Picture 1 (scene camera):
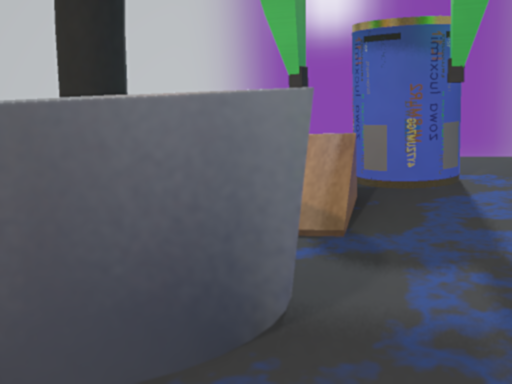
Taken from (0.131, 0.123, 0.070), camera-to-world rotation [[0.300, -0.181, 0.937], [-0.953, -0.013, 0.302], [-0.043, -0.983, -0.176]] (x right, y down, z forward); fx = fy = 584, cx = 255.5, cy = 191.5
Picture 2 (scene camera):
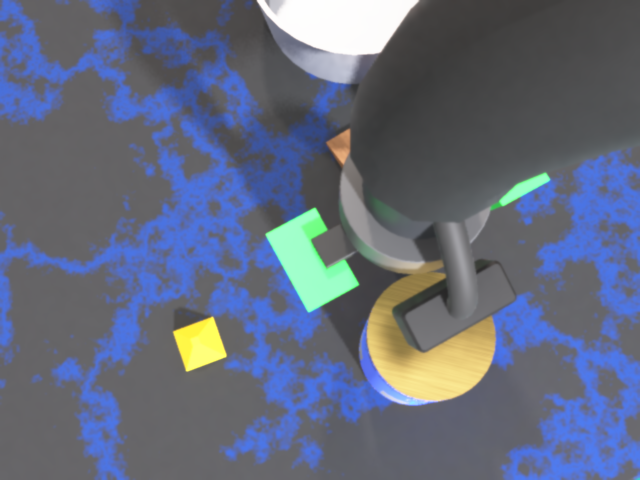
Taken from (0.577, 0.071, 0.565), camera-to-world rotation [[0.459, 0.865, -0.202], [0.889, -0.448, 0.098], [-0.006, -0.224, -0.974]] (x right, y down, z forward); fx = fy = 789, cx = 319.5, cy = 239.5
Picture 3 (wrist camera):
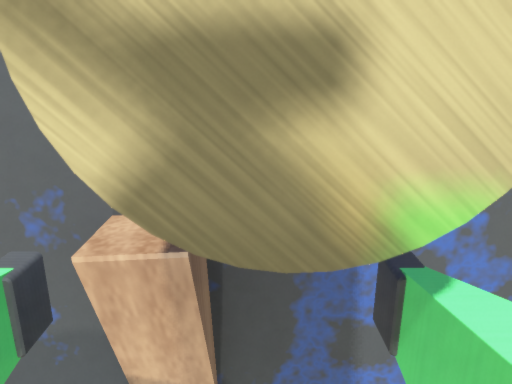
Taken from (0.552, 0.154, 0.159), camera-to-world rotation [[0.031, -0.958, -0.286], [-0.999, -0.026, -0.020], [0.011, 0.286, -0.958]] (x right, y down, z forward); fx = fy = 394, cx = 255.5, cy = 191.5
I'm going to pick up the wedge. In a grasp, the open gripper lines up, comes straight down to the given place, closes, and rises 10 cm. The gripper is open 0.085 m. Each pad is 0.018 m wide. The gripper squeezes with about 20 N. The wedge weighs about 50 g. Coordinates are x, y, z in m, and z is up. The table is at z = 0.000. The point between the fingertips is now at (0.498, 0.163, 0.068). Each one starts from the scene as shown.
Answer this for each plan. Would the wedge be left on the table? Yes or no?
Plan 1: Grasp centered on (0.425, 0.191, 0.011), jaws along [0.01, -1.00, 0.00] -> No
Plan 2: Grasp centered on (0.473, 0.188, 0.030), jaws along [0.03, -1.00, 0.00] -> No
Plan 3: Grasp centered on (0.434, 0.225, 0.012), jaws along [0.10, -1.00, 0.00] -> Yes
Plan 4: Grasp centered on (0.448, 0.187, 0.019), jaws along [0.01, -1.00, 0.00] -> No
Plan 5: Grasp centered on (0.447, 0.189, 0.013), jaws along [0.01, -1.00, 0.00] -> No
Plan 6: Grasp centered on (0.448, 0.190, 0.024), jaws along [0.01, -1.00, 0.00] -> No
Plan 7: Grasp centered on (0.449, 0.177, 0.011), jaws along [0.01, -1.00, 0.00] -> No
